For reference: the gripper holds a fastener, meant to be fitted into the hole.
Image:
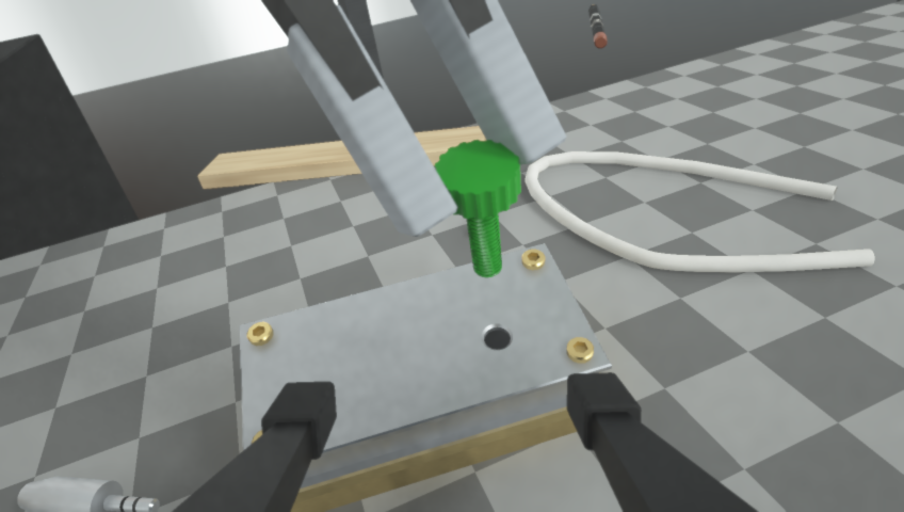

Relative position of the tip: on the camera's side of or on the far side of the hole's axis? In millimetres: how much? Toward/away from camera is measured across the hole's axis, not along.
3 mm to the camera's side
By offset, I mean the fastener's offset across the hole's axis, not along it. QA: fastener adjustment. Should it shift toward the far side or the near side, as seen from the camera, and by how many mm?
Far side, 3 mm
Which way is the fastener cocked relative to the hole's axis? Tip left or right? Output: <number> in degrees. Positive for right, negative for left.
+2
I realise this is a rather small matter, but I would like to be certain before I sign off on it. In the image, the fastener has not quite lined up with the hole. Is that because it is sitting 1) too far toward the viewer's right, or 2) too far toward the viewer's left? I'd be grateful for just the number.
2
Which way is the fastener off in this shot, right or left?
It's off to the left.
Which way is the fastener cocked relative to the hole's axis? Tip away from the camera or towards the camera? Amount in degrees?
1° towards
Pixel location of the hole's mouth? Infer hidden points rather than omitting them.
(497, 336)
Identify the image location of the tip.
(487, 267)
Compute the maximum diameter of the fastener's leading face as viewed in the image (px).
29
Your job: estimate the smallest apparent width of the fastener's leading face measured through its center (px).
22
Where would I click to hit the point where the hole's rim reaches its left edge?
(483, 337)
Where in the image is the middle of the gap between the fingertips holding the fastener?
(481, 187)
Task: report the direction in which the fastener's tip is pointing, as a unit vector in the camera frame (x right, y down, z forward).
[0.11, 0.67, 0.73]
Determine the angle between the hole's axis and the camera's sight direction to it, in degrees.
34
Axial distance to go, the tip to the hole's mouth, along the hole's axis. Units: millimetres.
30 mm
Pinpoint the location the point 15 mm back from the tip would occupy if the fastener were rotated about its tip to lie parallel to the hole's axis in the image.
(484, 212)
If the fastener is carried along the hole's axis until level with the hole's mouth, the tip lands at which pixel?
(492, 348)
